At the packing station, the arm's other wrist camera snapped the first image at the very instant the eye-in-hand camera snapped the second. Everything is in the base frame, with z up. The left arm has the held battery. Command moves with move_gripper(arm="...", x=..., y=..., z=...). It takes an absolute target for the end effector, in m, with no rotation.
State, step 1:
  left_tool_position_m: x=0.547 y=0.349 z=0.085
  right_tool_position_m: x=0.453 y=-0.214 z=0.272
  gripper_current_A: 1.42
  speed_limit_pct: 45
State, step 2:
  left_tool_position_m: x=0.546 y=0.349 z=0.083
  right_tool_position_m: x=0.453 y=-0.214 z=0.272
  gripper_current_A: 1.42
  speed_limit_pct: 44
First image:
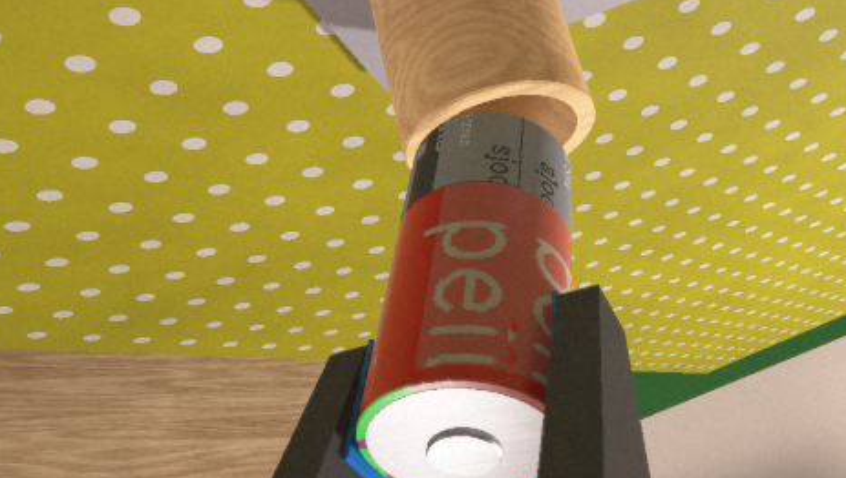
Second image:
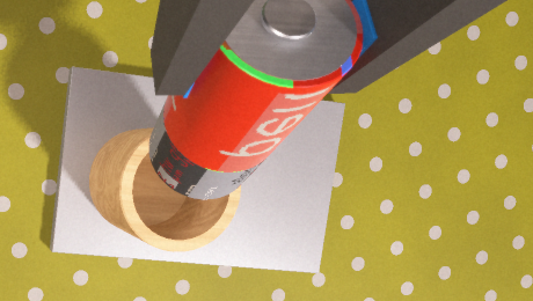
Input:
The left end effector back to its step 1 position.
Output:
move_gripper(arm="left", x=0.547, y=0.349, z=0.085)

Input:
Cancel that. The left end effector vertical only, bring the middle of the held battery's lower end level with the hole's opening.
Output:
move_gripper(arm="left", x=0.546, y=0.349, z=0.072)

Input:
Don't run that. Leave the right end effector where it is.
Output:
move_gripper(arm="right", x=0.453, y=-0.214, z=0.272)
